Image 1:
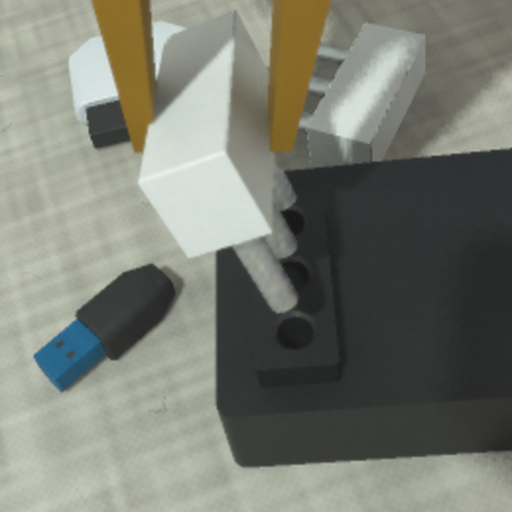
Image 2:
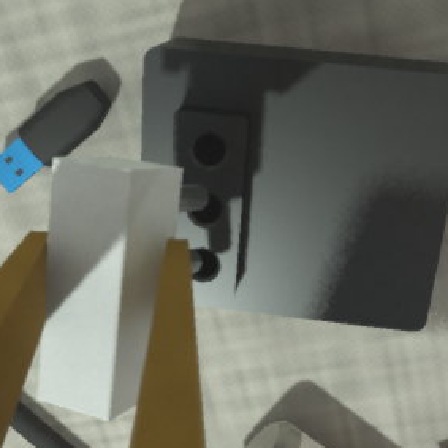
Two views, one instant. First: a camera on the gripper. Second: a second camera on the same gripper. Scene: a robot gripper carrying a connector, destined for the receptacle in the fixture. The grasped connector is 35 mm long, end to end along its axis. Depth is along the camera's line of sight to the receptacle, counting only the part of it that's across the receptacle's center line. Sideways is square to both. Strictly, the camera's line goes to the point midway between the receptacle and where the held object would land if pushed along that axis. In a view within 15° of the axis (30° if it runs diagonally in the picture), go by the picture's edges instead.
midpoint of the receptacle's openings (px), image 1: (291, 273)
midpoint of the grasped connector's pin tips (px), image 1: (284, 247)
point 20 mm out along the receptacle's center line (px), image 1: (280, 206)
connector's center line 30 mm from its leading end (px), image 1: (205, 113)
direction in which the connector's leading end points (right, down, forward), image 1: [0.43, 0.71, 0.56]
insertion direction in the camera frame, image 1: [0.15, 0.63, 0.76]
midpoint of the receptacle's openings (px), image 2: (205, 209)
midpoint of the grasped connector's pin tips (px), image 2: (190, 261)
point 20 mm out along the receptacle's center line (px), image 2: (186, 243)
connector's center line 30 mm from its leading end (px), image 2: (100, 286)
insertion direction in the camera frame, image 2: [0.12, -0.40, 0.91]
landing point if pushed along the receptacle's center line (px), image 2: (204, 234)
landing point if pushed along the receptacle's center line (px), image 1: (292, 297)
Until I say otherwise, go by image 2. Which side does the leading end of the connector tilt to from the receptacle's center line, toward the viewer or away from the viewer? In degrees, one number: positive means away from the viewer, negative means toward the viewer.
3
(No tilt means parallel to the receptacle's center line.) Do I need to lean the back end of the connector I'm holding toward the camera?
No.
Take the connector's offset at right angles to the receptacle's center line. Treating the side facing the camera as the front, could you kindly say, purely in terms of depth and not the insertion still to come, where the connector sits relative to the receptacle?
Behind it
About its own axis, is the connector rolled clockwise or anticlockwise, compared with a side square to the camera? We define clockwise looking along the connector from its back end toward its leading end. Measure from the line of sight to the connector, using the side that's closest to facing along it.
clockwise
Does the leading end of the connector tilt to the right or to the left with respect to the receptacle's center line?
right
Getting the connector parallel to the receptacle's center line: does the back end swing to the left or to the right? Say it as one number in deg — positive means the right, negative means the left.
20
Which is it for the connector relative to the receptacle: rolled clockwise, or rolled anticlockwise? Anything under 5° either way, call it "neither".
neither
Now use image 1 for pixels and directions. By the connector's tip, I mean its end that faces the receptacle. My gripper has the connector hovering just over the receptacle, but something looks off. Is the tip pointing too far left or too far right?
Too far right.
